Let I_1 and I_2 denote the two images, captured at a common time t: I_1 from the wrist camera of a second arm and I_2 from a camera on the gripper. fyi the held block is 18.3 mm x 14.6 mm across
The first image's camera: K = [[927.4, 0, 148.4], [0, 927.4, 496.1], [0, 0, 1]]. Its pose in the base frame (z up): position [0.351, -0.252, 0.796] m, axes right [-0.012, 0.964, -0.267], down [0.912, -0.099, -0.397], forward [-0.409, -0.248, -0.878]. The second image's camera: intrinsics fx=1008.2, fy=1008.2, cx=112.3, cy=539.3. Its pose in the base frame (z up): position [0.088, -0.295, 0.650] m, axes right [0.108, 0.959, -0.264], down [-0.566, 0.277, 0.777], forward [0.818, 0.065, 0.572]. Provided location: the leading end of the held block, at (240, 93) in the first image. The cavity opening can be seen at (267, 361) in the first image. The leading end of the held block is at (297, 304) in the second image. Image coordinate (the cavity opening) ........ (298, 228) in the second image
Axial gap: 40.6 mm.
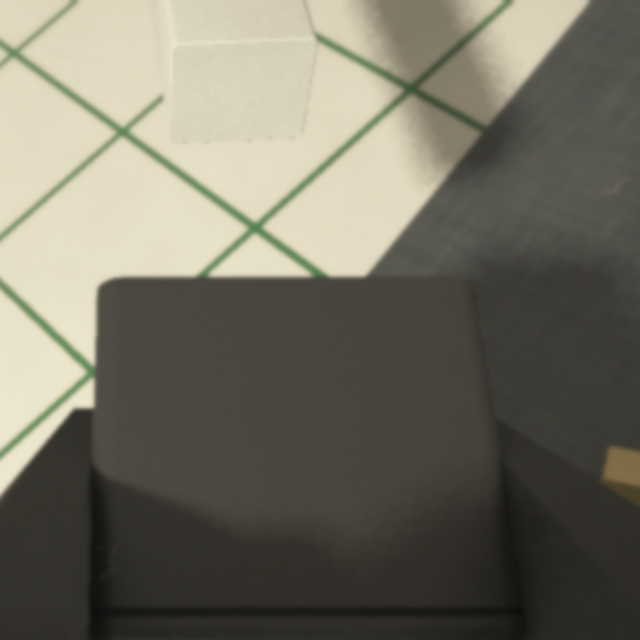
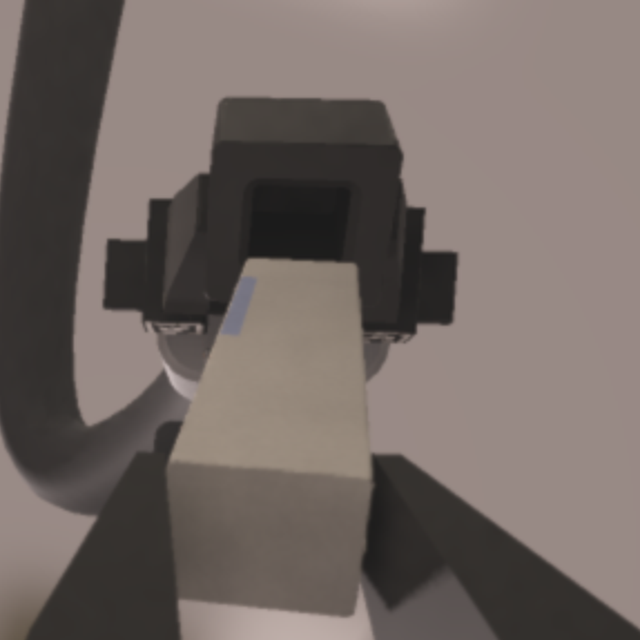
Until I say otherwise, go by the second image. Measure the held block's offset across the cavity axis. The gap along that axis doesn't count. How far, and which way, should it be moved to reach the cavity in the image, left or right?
1.1 mm right

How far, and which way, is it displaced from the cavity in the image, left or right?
1.1 mm left

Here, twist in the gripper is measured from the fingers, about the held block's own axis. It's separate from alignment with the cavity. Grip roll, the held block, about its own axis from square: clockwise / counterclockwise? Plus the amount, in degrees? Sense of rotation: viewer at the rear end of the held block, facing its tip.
clockwise, 1°

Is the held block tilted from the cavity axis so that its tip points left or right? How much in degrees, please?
right, 3°

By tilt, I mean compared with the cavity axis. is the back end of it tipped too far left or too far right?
left

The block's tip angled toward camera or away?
away

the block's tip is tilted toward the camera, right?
no

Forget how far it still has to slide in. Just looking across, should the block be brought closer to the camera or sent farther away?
farther away
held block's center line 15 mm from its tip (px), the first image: (226, 26)
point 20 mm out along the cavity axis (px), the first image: (259, 216)
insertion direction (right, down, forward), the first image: [0.00, 0.93, -0.37]
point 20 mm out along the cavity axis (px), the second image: (301, 266)
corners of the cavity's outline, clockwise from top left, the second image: (253, 187), (352, 191), (342, 267), (247, 263)
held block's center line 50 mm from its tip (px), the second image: (283, 400)
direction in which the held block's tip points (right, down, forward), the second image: [0.20, -0.45, 0.87]
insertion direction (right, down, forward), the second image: [0.12, -0.60, 0.79]
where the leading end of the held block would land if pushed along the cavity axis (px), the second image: (292, 220)
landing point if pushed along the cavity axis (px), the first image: (253, 368)

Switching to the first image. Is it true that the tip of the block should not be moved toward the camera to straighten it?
Yes

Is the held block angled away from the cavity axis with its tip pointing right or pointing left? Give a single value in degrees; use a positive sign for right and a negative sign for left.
6

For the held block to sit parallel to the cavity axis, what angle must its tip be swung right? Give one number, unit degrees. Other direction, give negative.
-6
